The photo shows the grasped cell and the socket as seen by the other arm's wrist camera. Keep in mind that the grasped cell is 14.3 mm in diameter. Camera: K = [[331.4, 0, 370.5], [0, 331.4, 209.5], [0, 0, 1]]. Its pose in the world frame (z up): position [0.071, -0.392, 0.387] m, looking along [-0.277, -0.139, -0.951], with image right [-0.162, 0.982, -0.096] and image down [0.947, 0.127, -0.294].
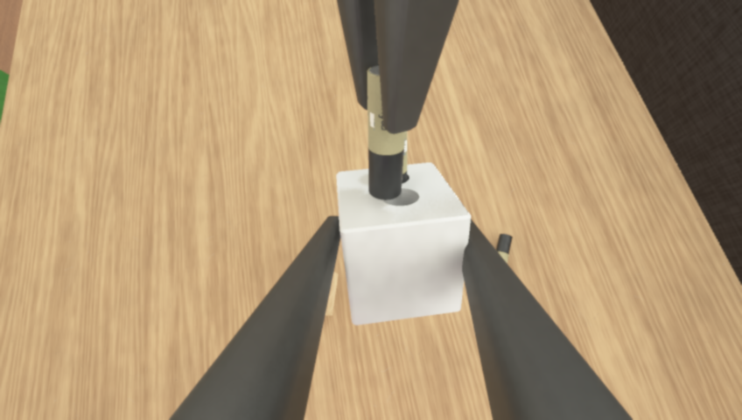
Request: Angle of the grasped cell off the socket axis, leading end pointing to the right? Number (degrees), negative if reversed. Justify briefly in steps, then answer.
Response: Leading end at (384, 191)
20 mm back along its center line: (386, 149)
If it were straight, that would be at (382, 146)
The difference has a component of 3.1 px to the right
At about 2.51 px/mm, that's 3.1 / 2.51 = 1.2 mm
Its rear end leans asin(1.2 / 20) = 3° that way, so its leading end points to the left
Answer: -3
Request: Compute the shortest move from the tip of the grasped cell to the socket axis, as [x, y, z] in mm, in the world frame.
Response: [-1.0, 6.5, 0.0]
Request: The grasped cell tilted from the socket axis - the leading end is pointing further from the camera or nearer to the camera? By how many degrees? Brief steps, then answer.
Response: If it were straight, the grasped cell would be seen about 63° from end-on
It's seen about 55° from end-on
Its rear end leans 63 - 55 = 8° nearer to the camera, so its leading end points further from the camera
Answer: further, 8°
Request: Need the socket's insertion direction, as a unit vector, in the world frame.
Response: [0.66, 0.10, -0.74]
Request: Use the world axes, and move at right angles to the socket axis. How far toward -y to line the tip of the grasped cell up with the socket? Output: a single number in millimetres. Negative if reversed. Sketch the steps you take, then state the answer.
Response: Move to the right ≈ 6.6 mm, along [-0.17, 0.98, -0.02]
Move further from the camera ≈ -0.2 mm, along [-0.73, -0.14, -0.67]
y: 6.6 × 0.98 + -0.2 × -0.14 = 6.5 mm
Answer: -6.5
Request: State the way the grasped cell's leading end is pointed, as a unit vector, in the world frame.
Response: [0.57, 0.02, -0.82]
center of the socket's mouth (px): (400, 196)
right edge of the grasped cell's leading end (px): (401, 191)
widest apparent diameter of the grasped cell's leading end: 33 px
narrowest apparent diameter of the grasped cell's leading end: 19 px
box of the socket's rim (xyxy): [381, 188, 419, 206]
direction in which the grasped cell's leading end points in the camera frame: [0.00, 0.79, 0.62]
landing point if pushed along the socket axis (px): (385, 197)
